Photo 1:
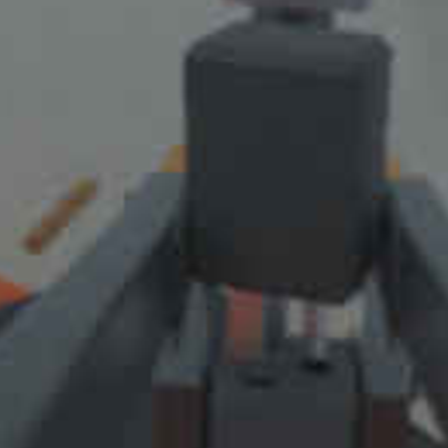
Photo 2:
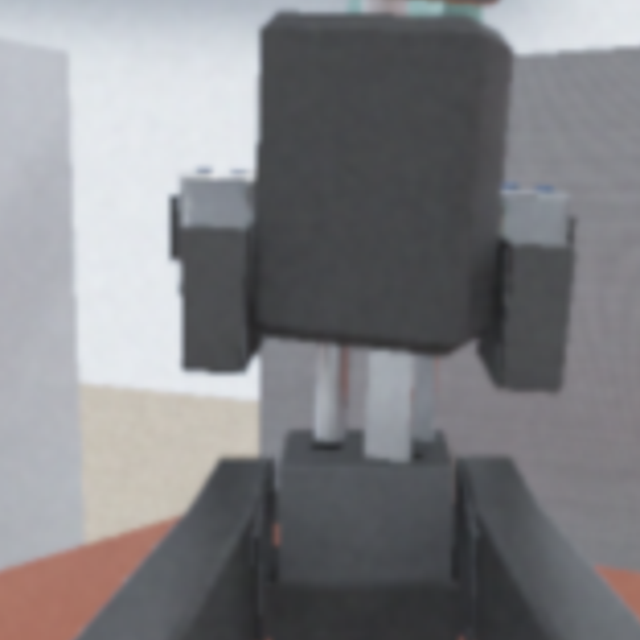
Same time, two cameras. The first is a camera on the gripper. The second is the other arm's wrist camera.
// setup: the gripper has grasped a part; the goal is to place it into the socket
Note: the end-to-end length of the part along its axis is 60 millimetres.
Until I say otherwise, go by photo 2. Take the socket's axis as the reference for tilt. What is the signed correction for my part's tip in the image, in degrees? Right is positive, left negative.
3°
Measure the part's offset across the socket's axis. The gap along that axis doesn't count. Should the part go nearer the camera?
No
